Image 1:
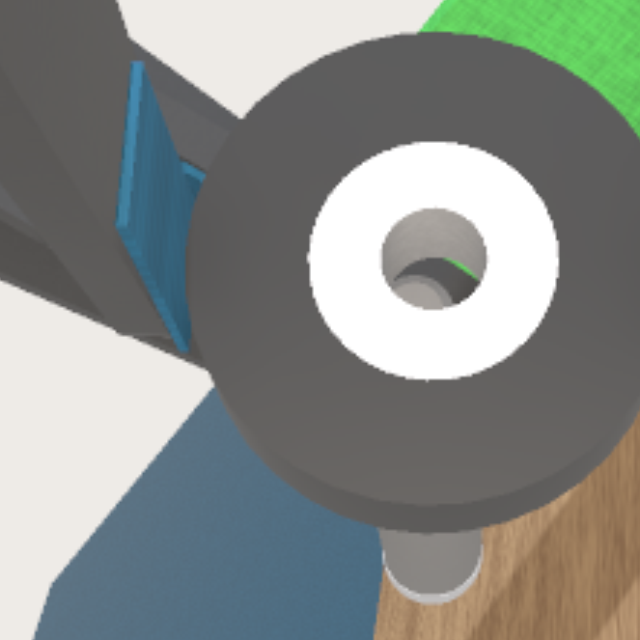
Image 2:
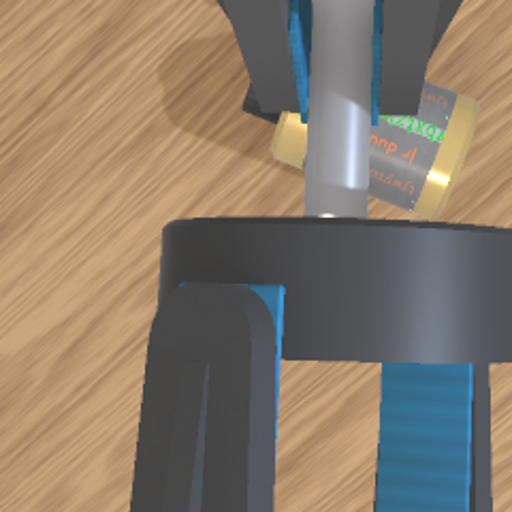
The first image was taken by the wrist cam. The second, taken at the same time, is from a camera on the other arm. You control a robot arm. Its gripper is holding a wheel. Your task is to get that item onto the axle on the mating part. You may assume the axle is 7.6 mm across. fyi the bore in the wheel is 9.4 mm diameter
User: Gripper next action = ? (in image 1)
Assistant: Shift the wheel 2.1 mm to the left. Then push it straight on.
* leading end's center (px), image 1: [435, 304]
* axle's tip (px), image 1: [413, 310]
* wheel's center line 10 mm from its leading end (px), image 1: [434, 274]
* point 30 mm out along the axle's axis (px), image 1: [406, 208]
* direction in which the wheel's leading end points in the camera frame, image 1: [-0.05, 0.35, 0.93]
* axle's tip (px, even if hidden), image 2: [335, 225]
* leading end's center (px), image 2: [347, 228]
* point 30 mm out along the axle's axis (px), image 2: [324, 491]
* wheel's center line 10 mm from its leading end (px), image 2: [344, 314]
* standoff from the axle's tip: 0.2 mm
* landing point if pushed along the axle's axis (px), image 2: [347, 226]
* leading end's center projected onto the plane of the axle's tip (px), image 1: [435, 305]
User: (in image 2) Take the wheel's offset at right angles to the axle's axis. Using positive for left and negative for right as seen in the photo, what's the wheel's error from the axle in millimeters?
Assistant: -1.5 mm
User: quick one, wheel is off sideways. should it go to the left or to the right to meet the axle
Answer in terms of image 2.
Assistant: to the left
